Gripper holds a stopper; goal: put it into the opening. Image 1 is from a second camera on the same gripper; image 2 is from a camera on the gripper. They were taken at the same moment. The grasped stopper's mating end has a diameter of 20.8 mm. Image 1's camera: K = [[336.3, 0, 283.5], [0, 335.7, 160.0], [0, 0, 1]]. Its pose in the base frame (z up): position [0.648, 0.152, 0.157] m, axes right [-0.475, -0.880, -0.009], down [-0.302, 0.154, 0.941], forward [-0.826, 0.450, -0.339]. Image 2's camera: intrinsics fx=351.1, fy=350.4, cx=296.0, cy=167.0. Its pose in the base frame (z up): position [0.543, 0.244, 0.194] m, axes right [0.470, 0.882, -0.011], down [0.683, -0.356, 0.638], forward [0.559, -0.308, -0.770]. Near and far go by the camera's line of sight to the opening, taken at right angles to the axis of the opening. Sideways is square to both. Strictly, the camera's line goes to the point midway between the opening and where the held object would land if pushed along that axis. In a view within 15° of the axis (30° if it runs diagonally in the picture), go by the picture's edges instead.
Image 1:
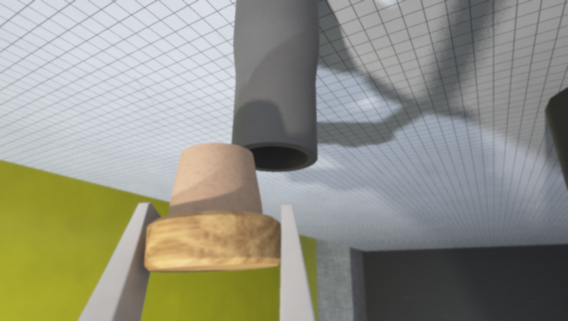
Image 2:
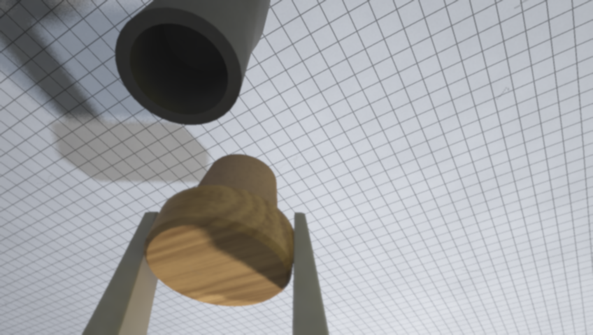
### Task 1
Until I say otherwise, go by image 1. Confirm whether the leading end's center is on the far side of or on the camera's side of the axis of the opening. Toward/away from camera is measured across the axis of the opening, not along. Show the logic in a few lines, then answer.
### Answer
Image 1: leading end at (217, 156), opening at (274, 158)
Image 2: leading end at (242, 180), opening at (179, 72)
Let g be the gap along the axis, d the offset away from image 1's camera, and s the offset to the right in image 1
s ≈ -15.7 mm
In image 1 it looks -0.3 mm out along the axis: 0.94 g + 0.34 d + 0.03 s = -0.3
In image 2 it looks 14.1 mm out along the axis: 0.51 g - 0.73 d + 0.46 s = 14.1
Solving: g = 8.6 mm, d = -23.2 mm
Answer: Camera's side

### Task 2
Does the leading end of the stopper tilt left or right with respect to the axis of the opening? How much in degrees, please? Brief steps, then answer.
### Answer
Leading end at (217, 156)
20 mm back along its center line: (216, 240)
If it were straight, that would be at (210, 240)
The difference has a component of 5.5 px right
At about 4.54 px/mm, that's 5.5 / 4.54 = 1.2 mm
Its tail end leans asin(1.2 / 20) = 3° that way, so its leading end points left
Answer: Left, 3°

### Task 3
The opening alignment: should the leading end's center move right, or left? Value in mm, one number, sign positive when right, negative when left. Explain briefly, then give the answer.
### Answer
Leading end at (217, 156), opening at (274, 158)
Gap along the axis ≈ 8.6 mm
Pushed straight in, it lands at (220, 124)
Its miss has a component of 54.8 px left
Scale that way ≈ 3.5 px/mm
Offset = 54.8 / 3.5 = 15.7 mm
Answer: 15.7
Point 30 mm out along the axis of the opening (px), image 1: (272, 255)
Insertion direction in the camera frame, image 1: [0.01, -0.94, 0.34]
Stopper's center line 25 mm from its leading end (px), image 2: (218, 266)
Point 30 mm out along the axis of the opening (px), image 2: (129, 153)
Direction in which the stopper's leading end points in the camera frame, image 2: [0.07, -0.64, 0.76]
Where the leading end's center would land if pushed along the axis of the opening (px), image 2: (246, 159)

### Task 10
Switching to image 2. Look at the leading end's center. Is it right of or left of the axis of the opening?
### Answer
Right

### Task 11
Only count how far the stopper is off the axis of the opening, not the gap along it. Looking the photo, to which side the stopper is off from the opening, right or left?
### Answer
Right
